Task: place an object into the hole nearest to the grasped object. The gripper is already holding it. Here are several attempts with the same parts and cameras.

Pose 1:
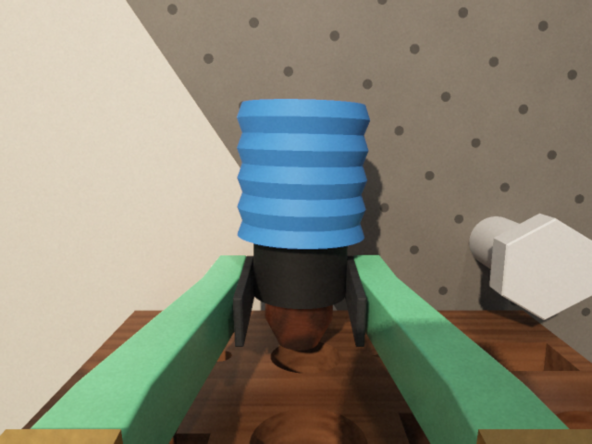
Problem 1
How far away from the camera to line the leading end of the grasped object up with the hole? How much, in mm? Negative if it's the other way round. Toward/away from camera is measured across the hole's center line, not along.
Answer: -4

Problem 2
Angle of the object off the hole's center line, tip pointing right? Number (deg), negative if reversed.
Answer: -1.3

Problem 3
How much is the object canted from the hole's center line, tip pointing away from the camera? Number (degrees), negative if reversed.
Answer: 0.0
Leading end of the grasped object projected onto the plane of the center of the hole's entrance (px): [298, 350]
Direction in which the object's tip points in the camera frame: [-0.02, 0.98, 0.19]
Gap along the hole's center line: 3 mm

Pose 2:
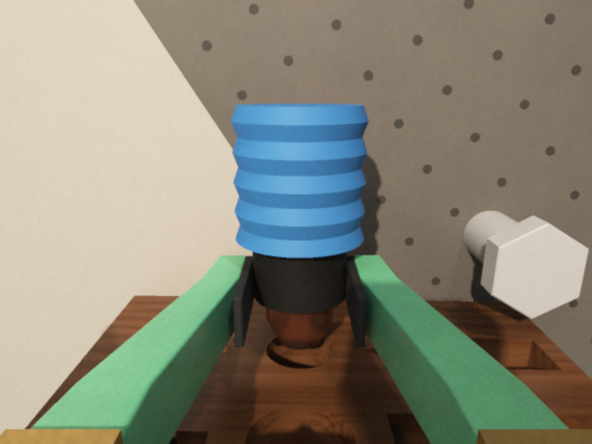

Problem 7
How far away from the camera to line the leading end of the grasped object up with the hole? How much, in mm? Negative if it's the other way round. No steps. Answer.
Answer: 0

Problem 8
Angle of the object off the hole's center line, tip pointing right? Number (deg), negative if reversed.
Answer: 1.1

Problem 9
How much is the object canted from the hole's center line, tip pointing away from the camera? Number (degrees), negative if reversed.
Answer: 0.3
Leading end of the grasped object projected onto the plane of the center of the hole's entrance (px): [299, 348]
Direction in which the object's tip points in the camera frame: [0.00, 0.96, 0.28]
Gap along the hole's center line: 4 mm

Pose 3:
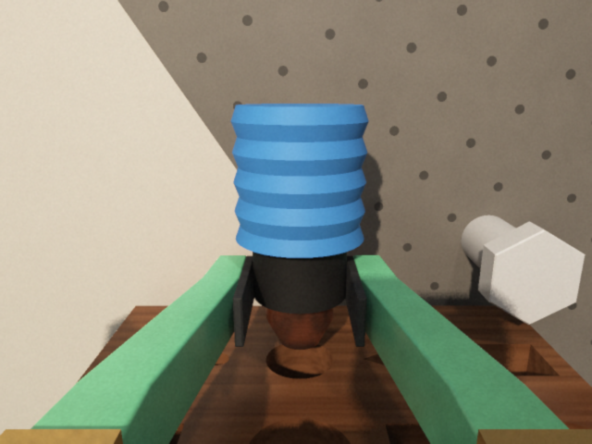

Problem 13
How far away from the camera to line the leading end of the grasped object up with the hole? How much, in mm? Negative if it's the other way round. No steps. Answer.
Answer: 0

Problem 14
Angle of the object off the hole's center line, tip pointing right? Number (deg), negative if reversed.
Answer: 0.0

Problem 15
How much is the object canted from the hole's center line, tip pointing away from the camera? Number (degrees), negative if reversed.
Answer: 0.0
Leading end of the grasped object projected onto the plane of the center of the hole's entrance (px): [299, 358]
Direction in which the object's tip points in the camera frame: [0.00, 0.96, 0.28]
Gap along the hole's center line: 7 mm

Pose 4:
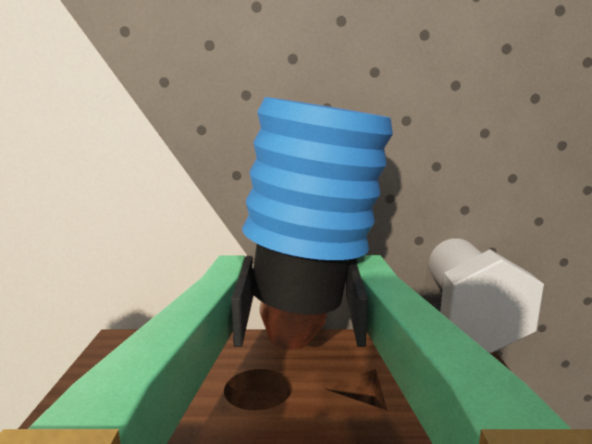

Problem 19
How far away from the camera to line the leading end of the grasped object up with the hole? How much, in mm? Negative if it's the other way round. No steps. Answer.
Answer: -3

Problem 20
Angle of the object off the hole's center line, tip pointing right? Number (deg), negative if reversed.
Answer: -8.9
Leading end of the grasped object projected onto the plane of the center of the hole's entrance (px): [288, 381]
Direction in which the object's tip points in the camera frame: [-0.16, 0.95, 0.27]
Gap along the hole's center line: 17 mm

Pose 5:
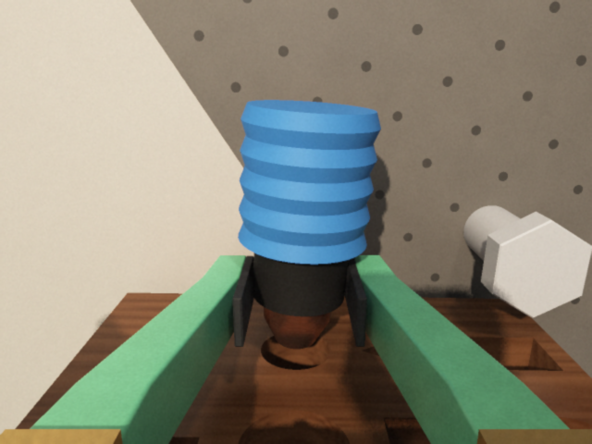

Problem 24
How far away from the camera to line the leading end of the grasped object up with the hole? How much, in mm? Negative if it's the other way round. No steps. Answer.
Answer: -5

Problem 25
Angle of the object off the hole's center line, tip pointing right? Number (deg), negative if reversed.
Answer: -2.8

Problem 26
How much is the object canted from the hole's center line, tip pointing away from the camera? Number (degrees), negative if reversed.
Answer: 2.4
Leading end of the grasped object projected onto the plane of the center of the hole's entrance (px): [295, 341]
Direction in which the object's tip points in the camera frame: [-0.07, 0.94, 0.33]
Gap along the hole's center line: 1 mm

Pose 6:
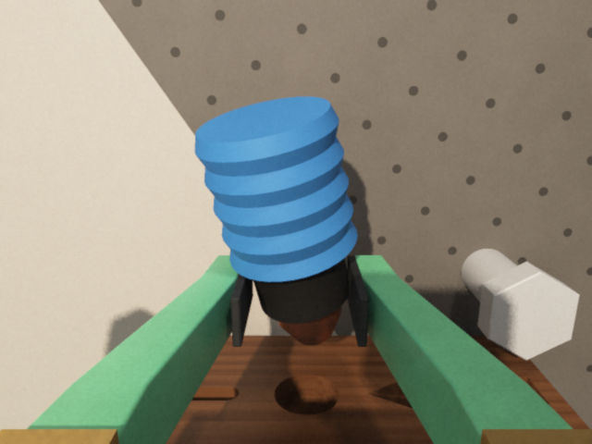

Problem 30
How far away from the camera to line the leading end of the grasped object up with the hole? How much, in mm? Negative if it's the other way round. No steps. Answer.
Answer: -2

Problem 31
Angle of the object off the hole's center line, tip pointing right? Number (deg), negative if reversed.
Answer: 11.0

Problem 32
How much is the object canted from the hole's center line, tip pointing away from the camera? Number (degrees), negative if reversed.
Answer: 12.6
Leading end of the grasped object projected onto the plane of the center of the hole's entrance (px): [313, 390]
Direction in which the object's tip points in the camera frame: [0.20, 0.86, 0.47]
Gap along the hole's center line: 23 mm

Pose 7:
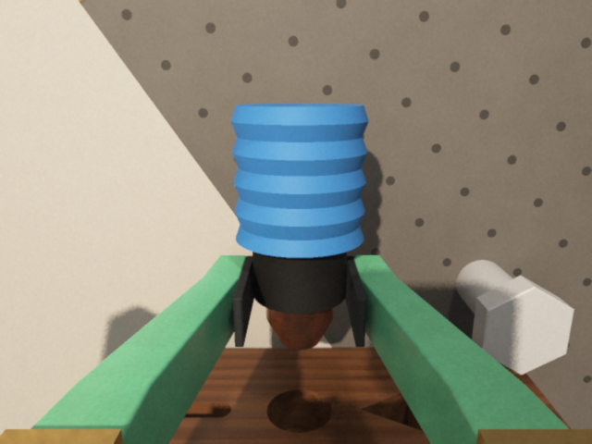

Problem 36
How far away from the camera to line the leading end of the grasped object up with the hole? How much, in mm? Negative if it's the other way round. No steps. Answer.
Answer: 0

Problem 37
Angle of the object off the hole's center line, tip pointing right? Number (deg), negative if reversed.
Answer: -0.3

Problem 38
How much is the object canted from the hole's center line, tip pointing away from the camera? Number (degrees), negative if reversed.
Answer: 0.0
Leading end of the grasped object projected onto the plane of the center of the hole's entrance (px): [300, 409]
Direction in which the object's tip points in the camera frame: [0.00, 0.96, 0.28]
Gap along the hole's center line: 28 mm

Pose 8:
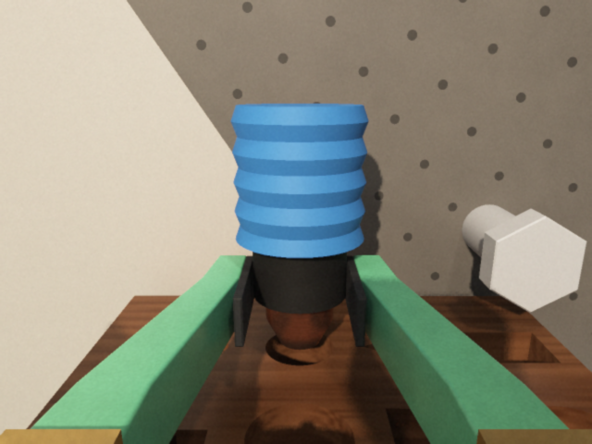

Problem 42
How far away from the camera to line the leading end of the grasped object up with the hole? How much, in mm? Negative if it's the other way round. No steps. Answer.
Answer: 0

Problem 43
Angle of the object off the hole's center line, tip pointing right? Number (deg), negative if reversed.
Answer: 0.1

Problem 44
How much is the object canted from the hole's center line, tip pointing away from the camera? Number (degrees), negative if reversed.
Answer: 0.0
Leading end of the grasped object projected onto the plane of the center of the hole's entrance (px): [299, 347]
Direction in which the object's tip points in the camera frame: [0.00, 0.96, 0.28]
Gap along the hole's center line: 3 mm
